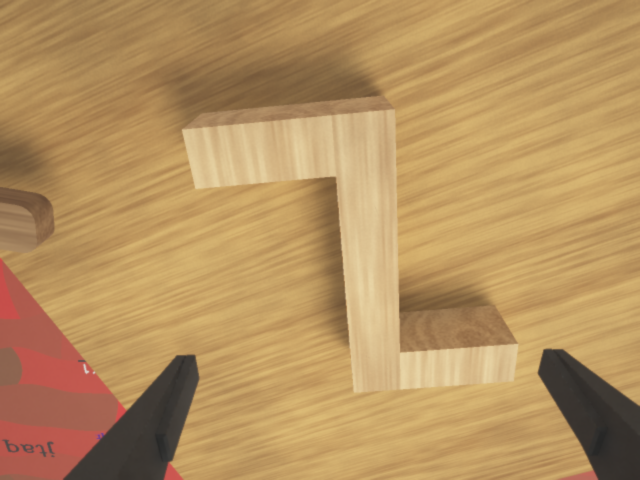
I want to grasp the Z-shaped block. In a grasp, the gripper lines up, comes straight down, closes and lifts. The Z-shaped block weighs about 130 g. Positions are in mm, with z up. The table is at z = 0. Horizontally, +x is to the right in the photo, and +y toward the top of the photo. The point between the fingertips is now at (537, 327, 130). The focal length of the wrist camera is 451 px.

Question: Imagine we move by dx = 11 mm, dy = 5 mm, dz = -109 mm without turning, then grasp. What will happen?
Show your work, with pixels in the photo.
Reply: Open fingertips: (281, 186) and (460, 183)
Their height above the table: 22 mm
Way in: clear.
The fingers overlap it by 12 mm from their tips.
Width at the pads: 24 mm
Once gripped, the pads press on it head-on.
Weight: about 130 g
Center of mass: (367, 255), 38 mm horizontally from the middle of where it's gripped
The pads can hold that.
Answer: It's held firmly, and lifts cleanly.
